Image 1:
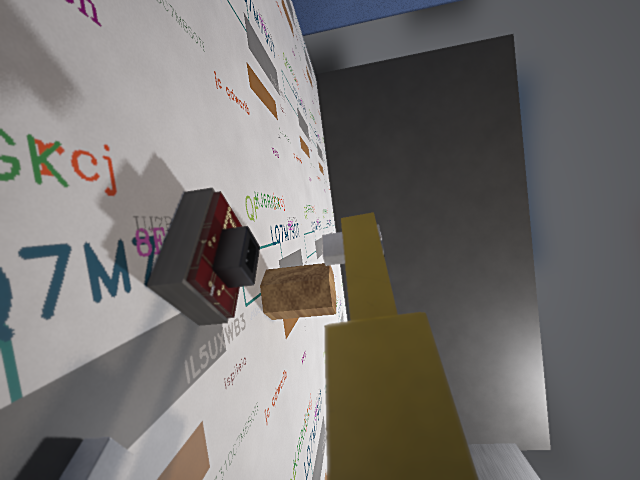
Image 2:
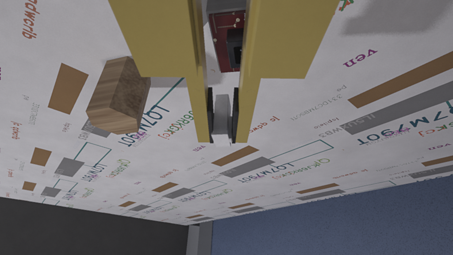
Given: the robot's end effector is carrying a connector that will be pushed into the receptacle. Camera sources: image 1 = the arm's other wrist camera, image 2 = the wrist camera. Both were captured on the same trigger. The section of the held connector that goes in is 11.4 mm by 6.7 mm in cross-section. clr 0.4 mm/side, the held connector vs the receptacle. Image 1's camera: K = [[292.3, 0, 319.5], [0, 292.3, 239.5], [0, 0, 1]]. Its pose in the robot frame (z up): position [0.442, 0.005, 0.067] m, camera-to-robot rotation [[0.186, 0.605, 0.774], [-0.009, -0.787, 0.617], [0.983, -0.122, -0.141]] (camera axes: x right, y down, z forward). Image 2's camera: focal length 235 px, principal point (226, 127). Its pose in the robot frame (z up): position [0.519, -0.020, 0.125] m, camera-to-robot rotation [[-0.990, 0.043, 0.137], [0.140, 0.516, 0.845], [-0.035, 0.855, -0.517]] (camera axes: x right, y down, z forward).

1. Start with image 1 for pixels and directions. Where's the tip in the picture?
(323, 250)

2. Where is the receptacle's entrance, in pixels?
(251, 255)

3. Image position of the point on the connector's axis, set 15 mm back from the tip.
(360, 245)

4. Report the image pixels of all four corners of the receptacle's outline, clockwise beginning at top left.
(249, 236), (256, 248), (252, 274), (245, 263)

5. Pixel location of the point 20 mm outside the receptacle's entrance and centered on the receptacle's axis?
(302, 249)

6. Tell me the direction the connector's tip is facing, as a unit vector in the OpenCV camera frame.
[-0.98, 0.13, 0.13]

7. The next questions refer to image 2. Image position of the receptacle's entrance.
(241, 55)

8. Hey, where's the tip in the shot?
(223, 100)

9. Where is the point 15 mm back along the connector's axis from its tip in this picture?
(222, 126)

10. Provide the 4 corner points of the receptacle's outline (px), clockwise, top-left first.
(233, 46), (247, 45), (248, 63), (235, 64)

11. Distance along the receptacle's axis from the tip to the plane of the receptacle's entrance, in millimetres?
26.1 mm

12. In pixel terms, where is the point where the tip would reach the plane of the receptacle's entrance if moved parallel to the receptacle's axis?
(225, 64)

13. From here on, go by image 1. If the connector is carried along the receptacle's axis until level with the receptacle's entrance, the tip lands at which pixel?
(261, 257)

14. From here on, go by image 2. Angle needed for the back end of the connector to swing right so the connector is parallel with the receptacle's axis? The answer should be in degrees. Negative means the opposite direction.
0

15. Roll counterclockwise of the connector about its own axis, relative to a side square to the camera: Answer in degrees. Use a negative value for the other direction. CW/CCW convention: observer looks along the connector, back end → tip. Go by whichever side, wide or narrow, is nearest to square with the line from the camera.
+10

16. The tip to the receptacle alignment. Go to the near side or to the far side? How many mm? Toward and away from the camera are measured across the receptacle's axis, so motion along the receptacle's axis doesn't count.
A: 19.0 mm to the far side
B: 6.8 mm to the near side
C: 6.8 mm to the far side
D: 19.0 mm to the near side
B

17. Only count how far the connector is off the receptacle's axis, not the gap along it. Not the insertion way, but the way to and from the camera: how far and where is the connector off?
6.8 mm too far from the camera

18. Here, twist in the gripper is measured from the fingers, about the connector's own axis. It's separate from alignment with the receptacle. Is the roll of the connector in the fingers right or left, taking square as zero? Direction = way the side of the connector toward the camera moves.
left

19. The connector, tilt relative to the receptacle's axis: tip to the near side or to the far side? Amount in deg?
1° to the near side

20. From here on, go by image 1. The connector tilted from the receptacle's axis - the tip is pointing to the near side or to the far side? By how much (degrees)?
0°
